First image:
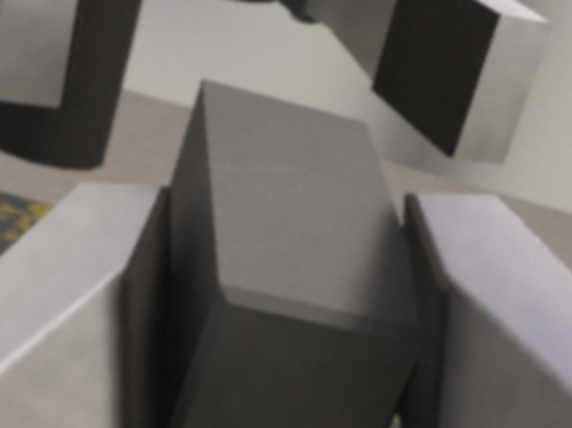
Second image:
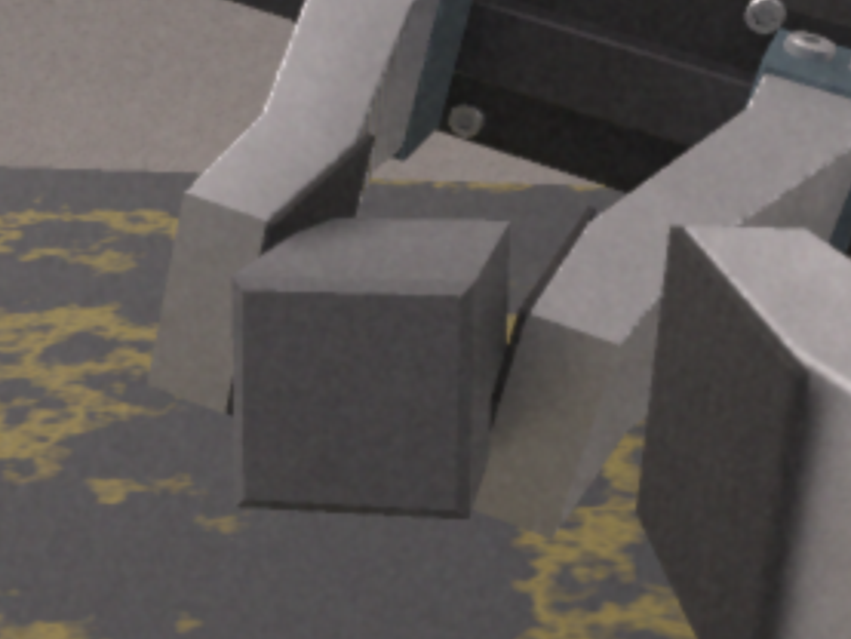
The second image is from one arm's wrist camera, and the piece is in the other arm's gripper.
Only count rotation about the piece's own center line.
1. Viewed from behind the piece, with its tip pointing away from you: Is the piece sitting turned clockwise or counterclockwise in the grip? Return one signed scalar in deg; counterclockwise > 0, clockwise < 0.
-17
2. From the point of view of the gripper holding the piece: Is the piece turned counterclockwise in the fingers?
no
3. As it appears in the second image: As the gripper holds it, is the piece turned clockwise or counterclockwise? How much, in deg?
17° counterclockwise
